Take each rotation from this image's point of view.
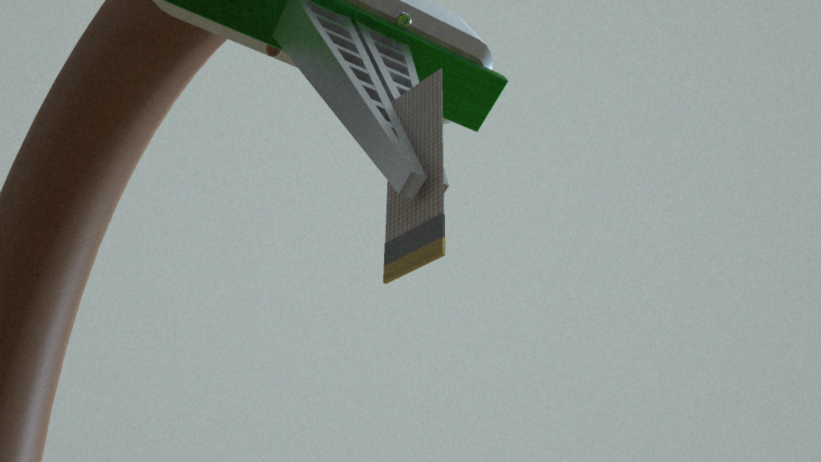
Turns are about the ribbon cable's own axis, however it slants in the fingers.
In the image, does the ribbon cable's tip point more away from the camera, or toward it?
toward
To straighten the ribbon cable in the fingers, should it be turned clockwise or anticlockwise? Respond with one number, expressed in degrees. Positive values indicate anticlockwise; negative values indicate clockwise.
13
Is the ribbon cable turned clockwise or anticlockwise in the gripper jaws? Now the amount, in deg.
13 degrees clockwise
